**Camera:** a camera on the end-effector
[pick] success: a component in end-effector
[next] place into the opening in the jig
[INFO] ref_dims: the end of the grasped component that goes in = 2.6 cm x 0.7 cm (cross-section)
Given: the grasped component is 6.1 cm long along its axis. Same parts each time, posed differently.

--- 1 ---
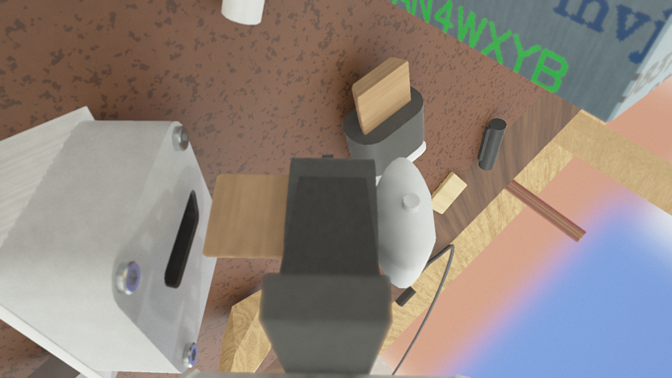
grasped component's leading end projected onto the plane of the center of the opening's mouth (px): (187, 217)
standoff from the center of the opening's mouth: 7.1 mm

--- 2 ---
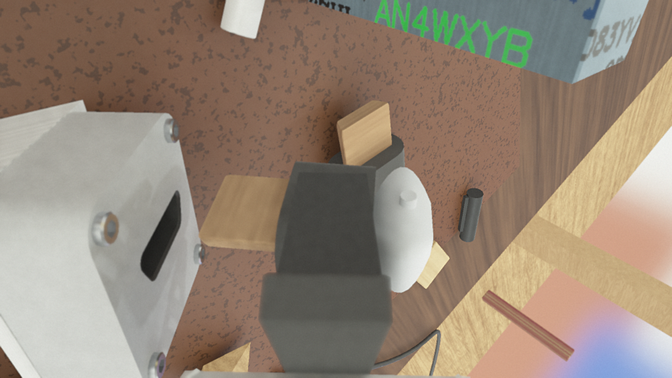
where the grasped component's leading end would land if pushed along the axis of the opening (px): (177, 210)
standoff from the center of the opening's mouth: 10.8 mm

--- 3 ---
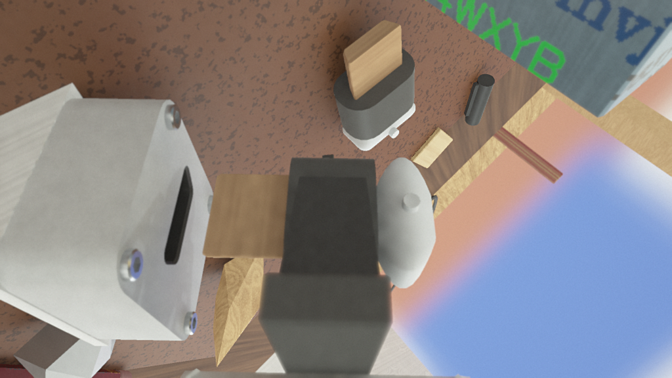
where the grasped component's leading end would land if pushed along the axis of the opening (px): (180, 217)
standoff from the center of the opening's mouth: 9.0 mm

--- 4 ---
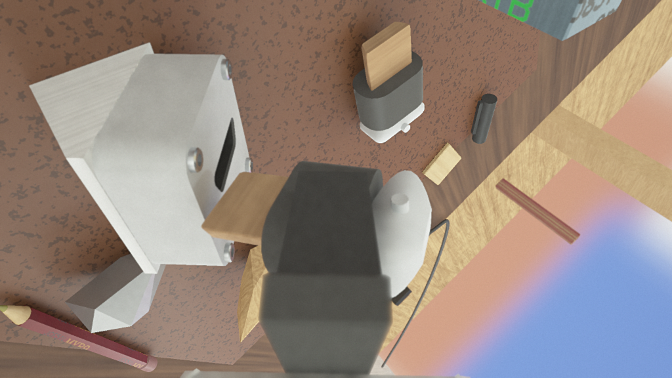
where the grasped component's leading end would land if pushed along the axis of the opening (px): (212, 204)
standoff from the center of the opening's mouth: 3.6 mm

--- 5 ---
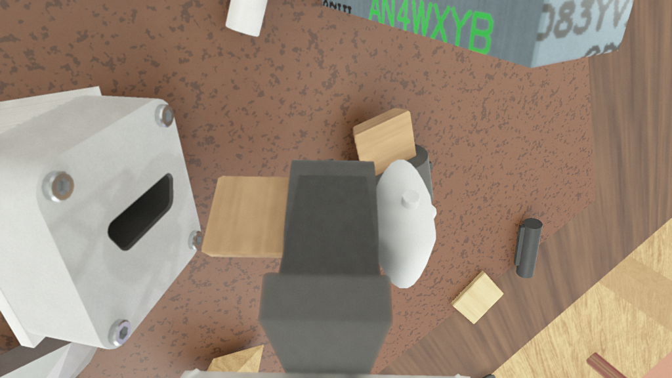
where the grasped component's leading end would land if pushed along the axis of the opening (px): (152, 210)
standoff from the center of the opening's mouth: 19.4 mm
